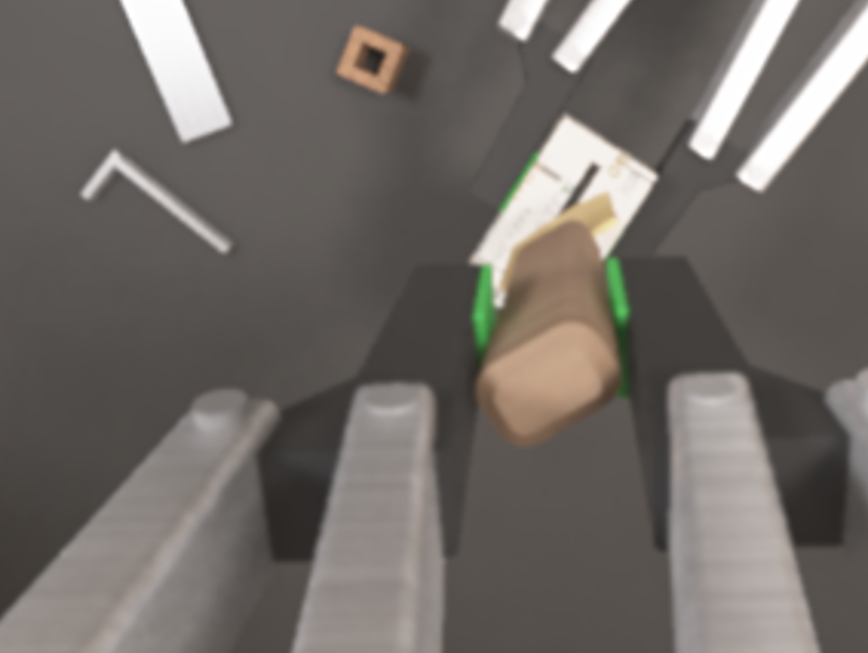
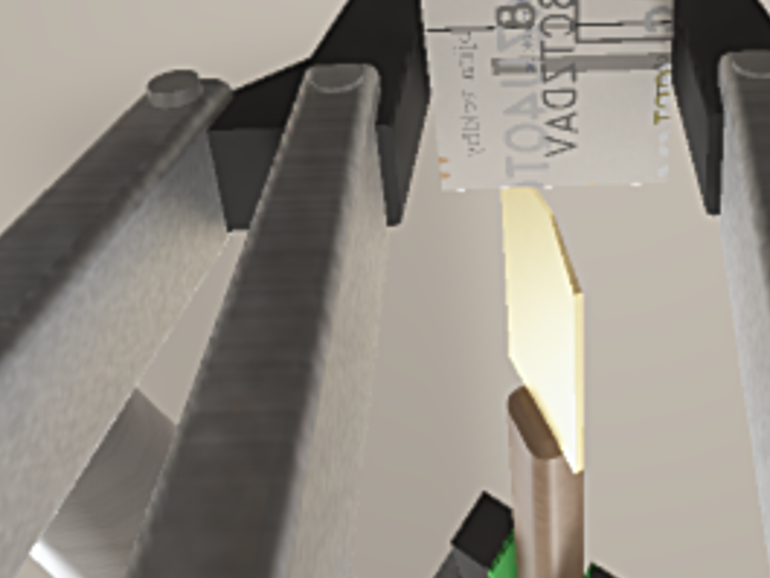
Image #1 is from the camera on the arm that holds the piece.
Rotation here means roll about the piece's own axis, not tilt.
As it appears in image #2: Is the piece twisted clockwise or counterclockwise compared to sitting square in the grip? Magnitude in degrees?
clockwise, 29.3°
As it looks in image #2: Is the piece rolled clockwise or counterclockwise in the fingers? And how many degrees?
clockwise, 29.3°
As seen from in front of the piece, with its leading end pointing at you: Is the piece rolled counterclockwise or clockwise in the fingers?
clockwise
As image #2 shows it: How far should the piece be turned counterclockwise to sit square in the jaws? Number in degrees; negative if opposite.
29.3
